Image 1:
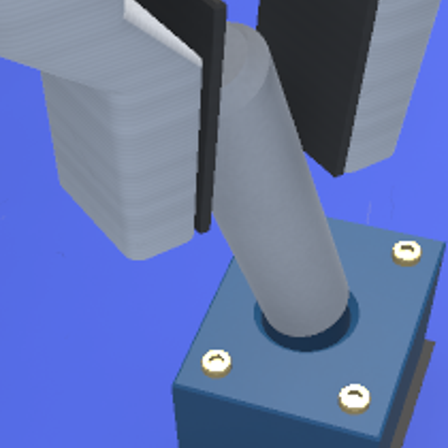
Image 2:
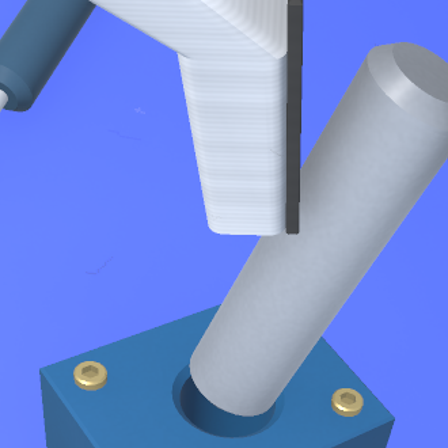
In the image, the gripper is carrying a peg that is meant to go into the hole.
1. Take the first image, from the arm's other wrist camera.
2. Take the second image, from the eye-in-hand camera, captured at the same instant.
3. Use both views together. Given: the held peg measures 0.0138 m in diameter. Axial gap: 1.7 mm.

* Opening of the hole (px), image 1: (306, 311)
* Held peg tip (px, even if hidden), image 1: (307, 303)
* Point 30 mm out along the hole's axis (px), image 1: (316, 162)
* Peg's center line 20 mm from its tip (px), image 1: (278, 234)
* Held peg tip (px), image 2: (227, 386)
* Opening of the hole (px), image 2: (228, 394)
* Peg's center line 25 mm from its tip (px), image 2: (304, 267)
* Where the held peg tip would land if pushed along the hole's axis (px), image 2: (226, 394)
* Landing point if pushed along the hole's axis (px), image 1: (307, 310)

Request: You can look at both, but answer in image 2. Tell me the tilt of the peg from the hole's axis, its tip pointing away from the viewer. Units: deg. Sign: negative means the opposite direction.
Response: -2

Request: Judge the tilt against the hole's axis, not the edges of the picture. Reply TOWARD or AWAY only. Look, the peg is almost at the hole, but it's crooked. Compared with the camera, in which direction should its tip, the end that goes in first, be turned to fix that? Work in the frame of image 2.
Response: AWAY

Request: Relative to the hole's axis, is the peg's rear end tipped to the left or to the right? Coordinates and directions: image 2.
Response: Right
